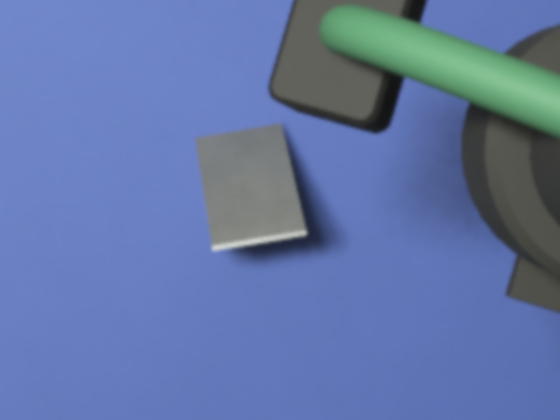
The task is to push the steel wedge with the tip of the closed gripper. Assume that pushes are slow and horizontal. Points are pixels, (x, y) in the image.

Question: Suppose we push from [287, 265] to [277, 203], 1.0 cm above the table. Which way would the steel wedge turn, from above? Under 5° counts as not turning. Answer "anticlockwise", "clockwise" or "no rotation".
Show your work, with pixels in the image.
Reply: In the image, it goes mostly up.
The center of mass is at [250, 198].
The push's line passes right of the center of mass.
Pushing up, right of the center of mass, turns it counterclockwise.
Answer: anticlockwise
